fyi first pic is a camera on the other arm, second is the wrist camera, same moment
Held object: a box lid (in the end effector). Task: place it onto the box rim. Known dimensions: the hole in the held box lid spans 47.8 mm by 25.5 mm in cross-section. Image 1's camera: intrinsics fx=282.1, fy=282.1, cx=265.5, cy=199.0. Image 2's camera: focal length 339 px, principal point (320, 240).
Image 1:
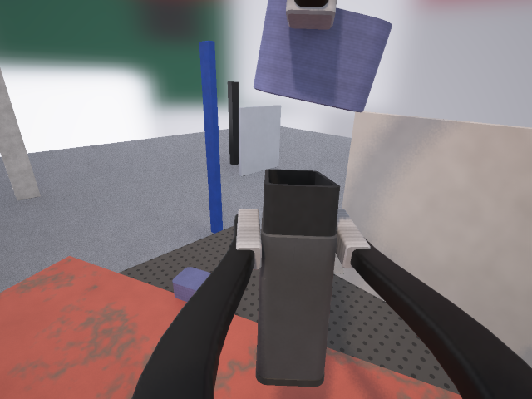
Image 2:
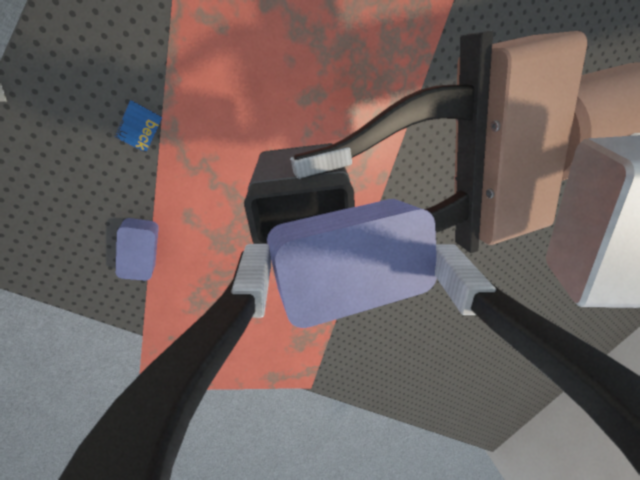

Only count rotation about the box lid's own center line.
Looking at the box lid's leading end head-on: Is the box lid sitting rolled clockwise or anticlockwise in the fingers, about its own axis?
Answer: Clockwise
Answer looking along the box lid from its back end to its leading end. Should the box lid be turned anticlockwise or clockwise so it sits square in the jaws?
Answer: Clockwise
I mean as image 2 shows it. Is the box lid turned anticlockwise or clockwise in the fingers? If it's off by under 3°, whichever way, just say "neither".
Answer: Anticlockwise
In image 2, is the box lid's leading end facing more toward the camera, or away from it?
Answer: Away
